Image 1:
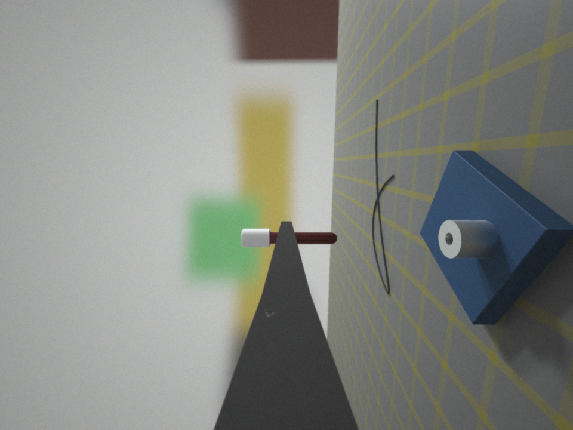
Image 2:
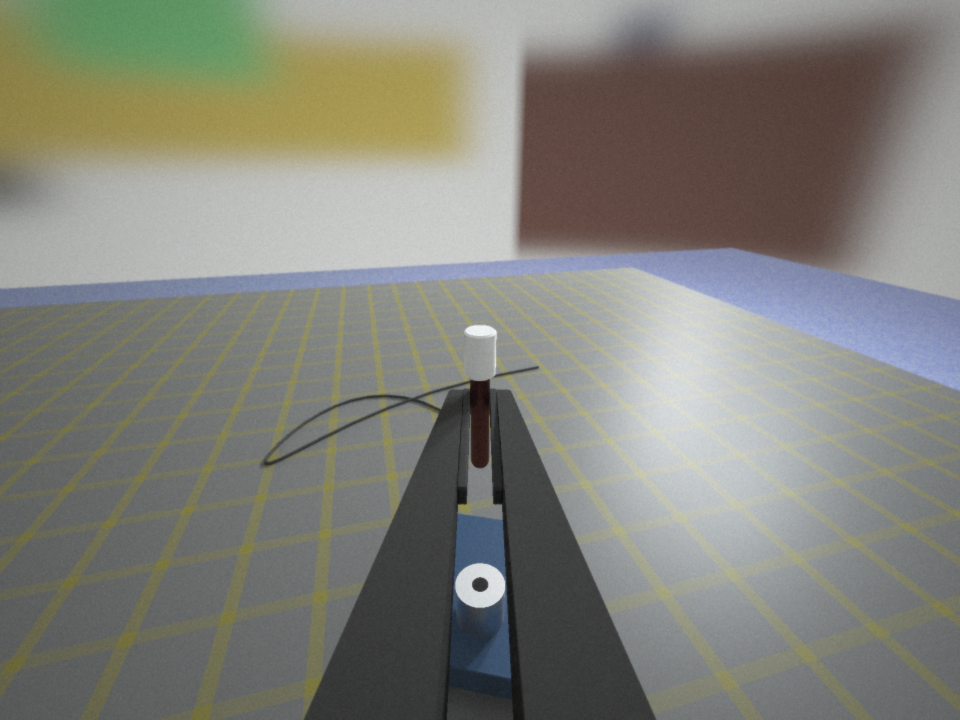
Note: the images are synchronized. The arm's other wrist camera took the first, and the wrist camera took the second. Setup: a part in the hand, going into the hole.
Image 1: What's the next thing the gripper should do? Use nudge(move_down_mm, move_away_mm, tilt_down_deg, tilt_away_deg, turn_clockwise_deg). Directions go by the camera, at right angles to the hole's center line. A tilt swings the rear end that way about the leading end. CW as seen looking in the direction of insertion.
nudge(-0.1, 0.1, 0, 1, 0)
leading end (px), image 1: (337, 238)
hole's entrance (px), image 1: (449, 239)
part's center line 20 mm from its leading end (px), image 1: (294, 238)
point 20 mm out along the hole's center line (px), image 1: (405, 238)
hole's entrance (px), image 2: (480, 584)
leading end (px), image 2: (479, 466)
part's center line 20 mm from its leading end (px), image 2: (480, 410)
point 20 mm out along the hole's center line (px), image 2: (480, 542)
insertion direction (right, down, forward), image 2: [0.00, 0.91, 0.42]
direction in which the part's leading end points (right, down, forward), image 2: [0.00, 0.90, 0.43]
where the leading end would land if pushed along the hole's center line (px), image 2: (479, 584)
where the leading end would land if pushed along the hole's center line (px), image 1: (449, 239)

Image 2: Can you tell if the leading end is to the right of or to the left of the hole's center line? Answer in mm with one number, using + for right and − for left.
-0.1
